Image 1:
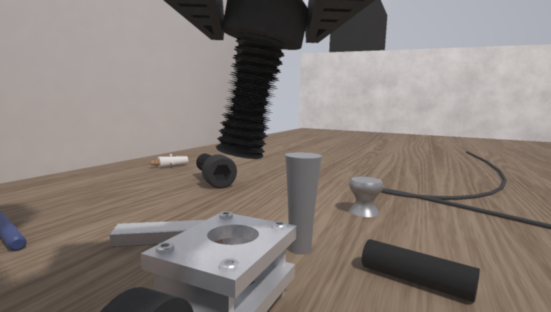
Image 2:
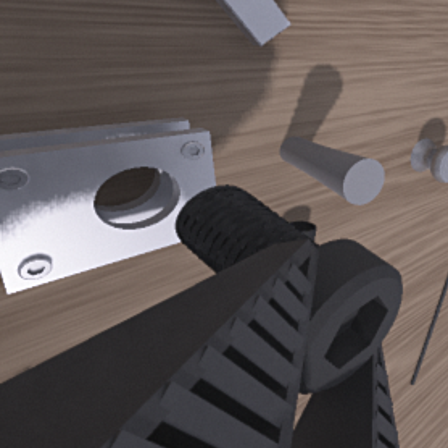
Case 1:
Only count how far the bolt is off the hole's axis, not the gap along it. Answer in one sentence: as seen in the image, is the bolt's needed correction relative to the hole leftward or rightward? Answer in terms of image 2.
Its needed correction is leftward.

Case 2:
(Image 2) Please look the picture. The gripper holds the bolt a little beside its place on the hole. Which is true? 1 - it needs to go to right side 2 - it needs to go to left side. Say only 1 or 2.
2

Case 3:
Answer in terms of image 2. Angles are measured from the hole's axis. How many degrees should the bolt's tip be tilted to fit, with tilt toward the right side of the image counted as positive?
3°

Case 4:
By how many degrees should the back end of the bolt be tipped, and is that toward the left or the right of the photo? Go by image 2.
3°, toward the left.

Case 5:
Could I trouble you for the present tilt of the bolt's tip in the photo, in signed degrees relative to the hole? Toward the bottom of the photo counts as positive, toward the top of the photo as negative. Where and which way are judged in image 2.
-10°

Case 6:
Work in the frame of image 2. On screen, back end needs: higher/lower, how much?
Higher, 10°

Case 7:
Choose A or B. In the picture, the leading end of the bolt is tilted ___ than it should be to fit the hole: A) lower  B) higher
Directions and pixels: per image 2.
B

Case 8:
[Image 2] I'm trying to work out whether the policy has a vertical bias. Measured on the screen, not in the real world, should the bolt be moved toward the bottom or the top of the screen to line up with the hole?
Bottom

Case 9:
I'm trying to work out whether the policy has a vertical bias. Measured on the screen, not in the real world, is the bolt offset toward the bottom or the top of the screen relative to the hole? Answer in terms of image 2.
Top
